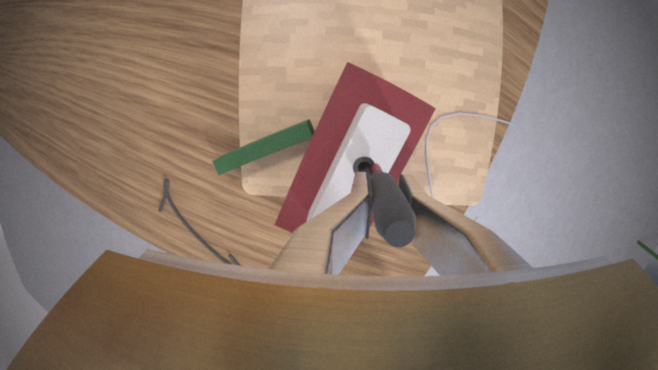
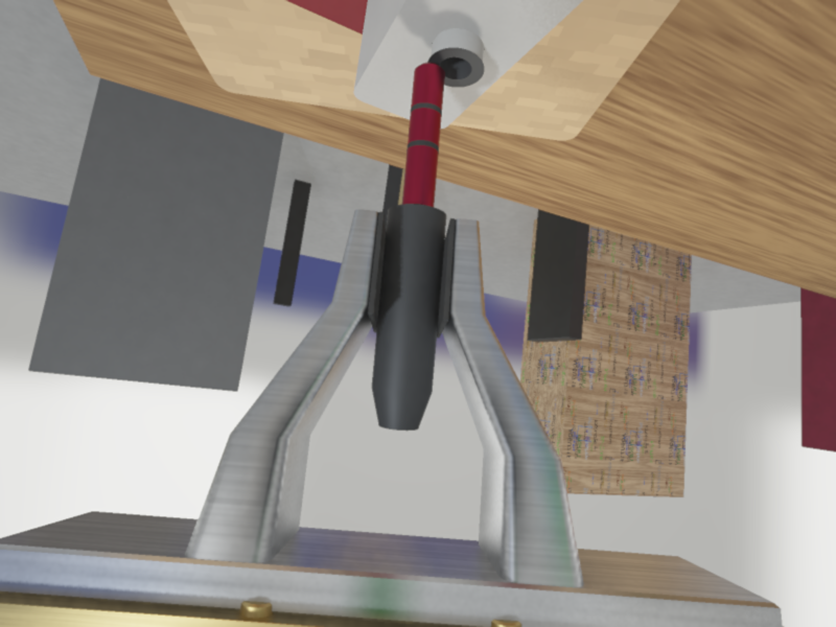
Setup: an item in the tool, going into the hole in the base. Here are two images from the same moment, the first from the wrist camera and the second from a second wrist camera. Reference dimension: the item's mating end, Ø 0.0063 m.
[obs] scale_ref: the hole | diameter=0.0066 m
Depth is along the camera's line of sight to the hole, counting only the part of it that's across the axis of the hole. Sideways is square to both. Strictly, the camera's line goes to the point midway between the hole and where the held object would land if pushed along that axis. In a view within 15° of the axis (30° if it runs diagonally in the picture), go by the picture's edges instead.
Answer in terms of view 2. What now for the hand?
Swing the item's tail end 2° to the left and 3° toward the viewer, pivoting on its tip. Move the item 5.1 mm to the right. Then slide it straight in.
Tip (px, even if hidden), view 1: [374, 168]
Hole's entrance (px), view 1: [364, 167]
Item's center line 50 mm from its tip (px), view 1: [388, 204]
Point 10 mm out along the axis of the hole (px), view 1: [366, 173]
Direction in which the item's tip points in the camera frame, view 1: [0.07, -0.29, 0.95]
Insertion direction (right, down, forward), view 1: [0.04, -0.35, 0.94]
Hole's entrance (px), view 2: [455, 68]
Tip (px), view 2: [429, 69]
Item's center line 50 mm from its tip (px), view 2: [408, 315]
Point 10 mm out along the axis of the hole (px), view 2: [450, 113]
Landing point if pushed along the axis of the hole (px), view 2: [430, 64]
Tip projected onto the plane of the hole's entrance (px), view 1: [374, 168]
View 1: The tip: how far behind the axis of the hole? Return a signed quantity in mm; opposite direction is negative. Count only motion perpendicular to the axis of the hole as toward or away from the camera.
2.2
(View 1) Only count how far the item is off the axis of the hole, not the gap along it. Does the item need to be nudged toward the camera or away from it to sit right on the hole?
Toward it
